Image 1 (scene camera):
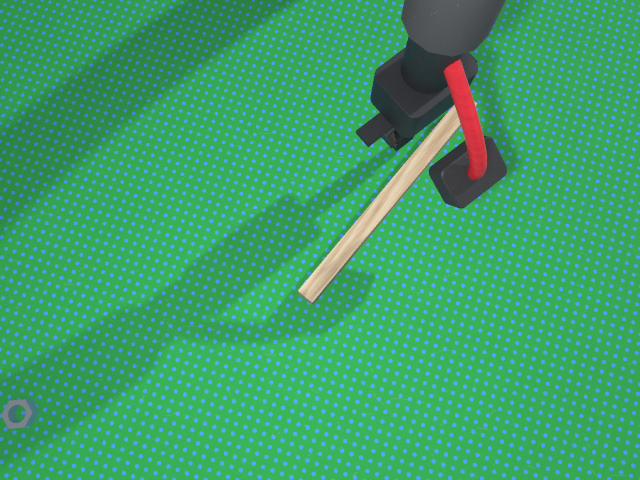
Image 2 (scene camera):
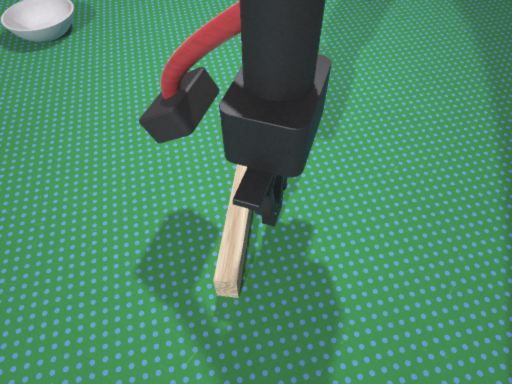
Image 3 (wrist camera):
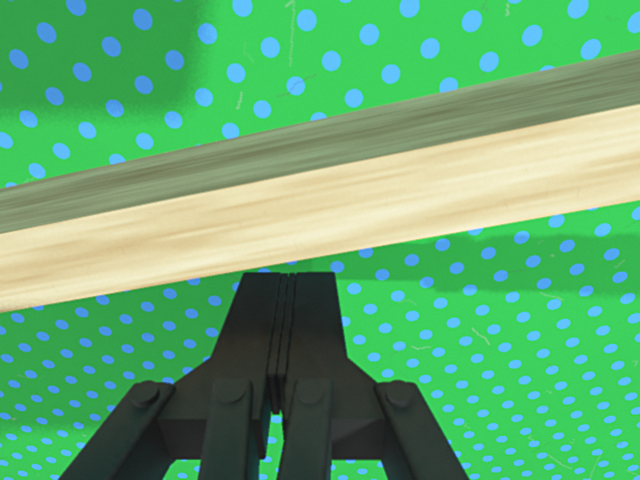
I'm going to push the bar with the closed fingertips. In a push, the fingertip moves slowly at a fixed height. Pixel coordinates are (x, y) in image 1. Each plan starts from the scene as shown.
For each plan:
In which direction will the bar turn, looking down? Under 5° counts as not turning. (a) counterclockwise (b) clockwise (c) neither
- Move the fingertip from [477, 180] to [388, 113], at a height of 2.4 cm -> a
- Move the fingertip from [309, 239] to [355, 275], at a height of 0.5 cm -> a
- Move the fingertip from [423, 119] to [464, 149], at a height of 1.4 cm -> b
